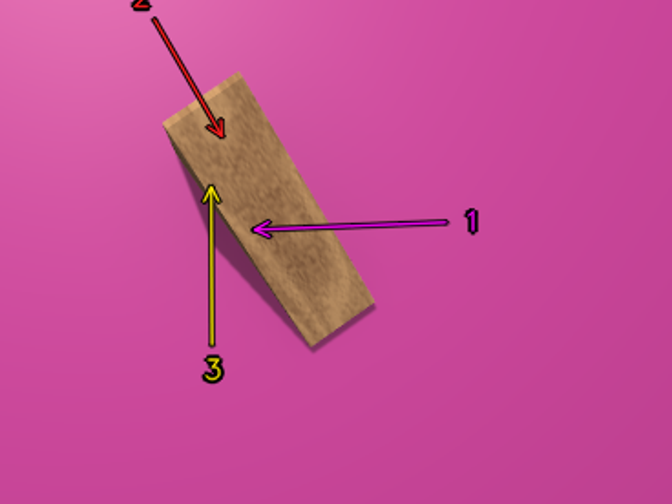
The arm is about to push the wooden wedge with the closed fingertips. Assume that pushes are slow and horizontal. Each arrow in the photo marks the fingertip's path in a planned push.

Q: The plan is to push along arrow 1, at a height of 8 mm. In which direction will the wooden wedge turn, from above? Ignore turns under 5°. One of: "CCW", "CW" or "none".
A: CW
